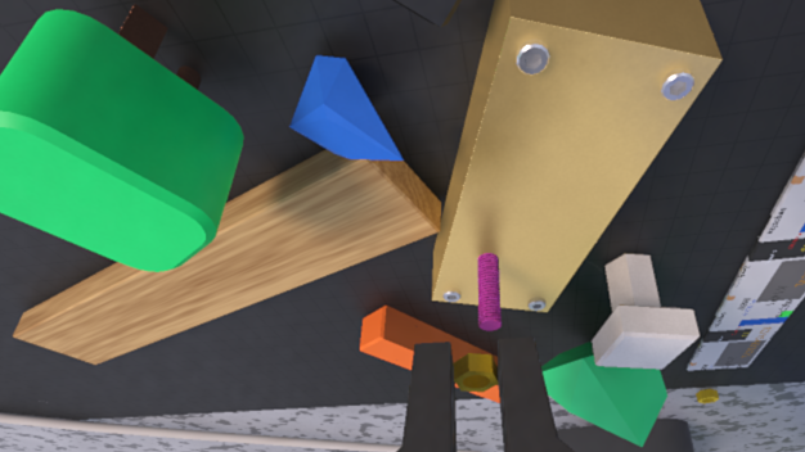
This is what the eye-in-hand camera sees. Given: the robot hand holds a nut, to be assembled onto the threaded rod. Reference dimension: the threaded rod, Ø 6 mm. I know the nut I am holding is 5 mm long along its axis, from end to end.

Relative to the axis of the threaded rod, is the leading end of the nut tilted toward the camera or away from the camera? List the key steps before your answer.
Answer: If it were straight, the nut would be seen about 66° from end-on
It's seen about 58° from end-on
Its tail end leans 66 - 58 = 8° toward the camera, so its leading end points away from the camera
So: away
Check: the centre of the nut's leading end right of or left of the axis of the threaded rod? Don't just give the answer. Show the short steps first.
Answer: Leading end at (475, 363), threaded rod at (490, 325)
Gap along the axis ≈ 11.3 mm
Pushed straight on, it lands at (474, 323)
Its miss has a component of 15.0 px left
Scale that way ≈ 3.9 px/mm
Offset = 15.0 / 3.9 = 3.8 mm
So: left
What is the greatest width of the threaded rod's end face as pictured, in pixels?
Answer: 22
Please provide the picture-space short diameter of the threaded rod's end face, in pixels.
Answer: 11
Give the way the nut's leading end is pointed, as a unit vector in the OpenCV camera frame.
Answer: [-0.03, -0.81, 0.58]
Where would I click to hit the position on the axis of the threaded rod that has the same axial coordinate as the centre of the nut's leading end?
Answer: (491, 365)
